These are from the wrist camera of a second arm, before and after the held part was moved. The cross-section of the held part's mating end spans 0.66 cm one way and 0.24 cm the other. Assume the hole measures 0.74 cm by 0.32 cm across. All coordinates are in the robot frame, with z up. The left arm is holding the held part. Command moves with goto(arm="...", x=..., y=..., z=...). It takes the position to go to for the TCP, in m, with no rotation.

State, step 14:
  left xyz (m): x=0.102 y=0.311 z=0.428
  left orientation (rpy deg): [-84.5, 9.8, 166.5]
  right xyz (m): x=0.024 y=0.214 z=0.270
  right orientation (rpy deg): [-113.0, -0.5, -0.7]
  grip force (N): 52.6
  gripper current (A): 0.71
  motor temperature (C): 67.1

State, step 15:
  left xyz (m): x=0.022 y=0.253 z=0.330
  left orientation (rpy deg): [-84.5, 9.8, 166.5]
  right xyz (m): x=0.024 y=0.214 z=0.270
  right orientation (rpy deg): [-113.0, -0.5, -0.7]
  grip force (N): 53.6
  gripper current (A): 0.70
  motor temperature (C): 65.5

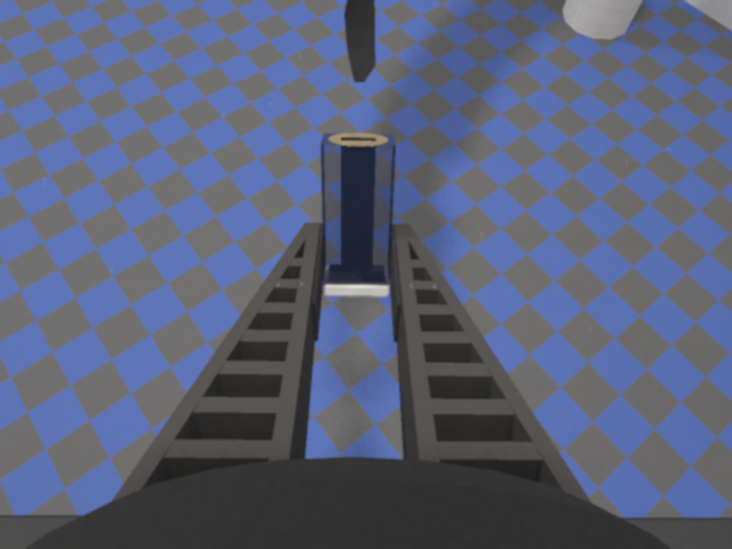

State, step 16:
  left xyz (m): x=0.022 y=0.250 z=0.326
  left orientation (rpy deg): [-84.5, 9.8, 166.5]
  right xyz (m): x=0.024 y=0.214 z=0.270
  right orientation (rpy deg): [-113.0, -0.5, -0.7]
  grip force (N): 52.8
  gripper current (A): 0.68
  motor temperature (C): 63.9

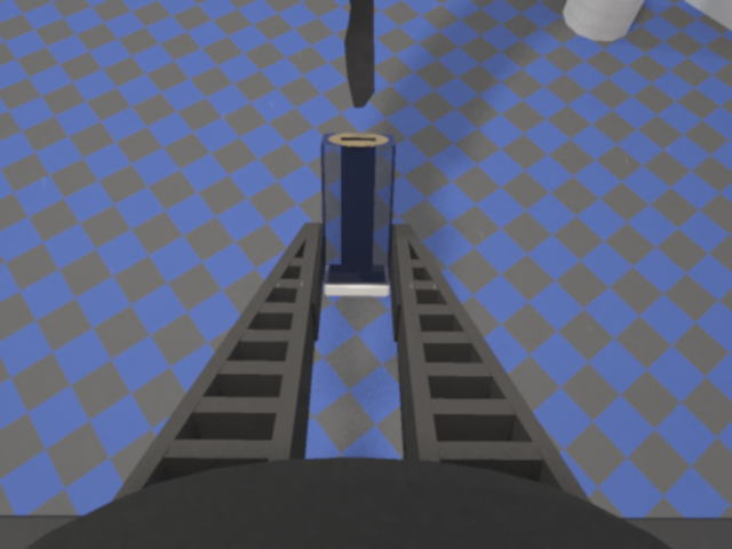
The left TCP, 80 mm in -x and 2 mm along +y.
goto(arm="left", x=-0.058, y=0.252, z=0.326)
